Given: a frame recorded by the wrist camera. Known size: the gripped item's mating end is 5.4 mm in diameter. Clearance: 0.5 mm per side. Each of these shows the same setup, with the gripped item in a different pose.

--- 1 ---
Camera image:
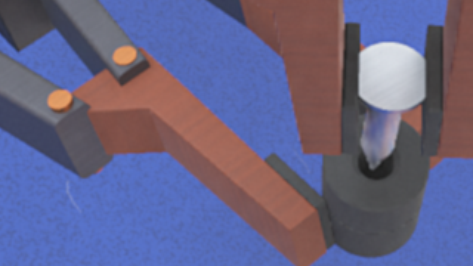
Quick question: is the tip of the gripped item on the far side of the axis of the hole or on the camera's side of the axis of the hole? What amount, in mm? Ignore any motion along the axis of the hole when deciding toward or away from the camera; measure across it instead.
camera's side, 1.4 mm
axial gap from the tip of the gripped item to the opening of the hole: 0.2 mm

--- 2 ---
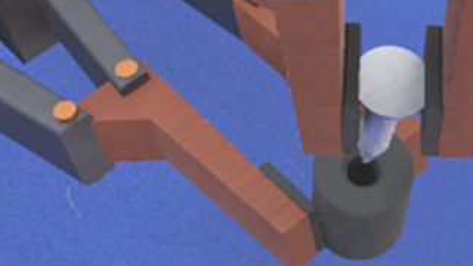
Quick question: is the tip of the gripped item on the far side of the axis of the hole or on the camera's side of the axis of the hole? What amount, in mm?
camera's side, 3.8 mm
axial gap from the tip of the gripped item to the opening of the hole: 11.6 mm
